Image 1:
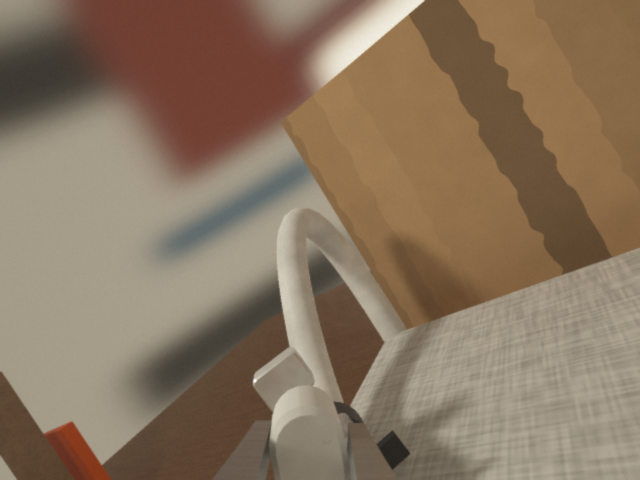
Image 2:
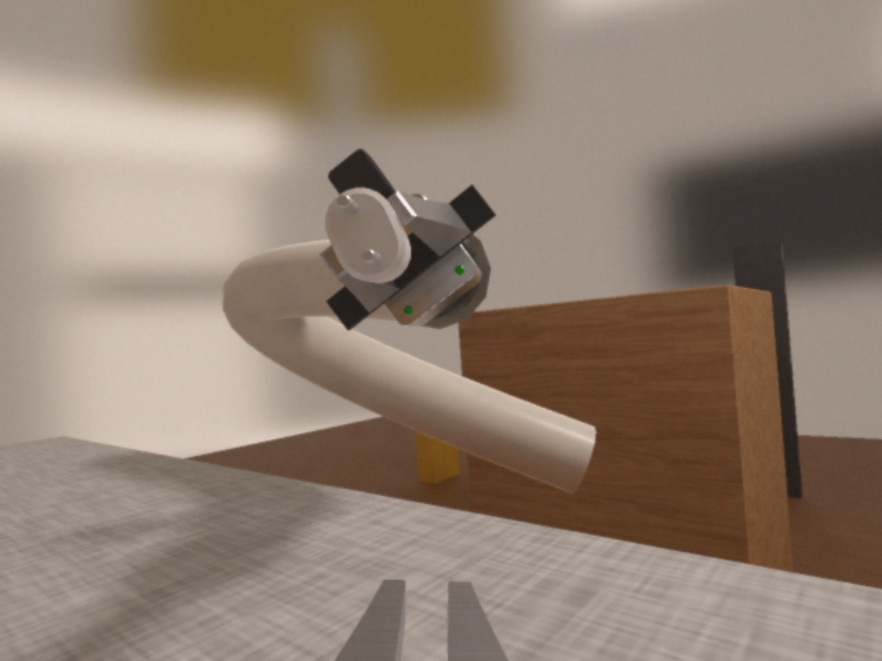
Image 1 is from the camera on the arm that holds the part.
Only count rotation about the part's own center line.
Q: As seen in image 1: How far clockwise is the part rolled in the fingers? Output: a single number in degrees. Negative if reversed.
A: -14

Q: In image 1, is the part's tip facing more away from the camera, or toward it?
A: away
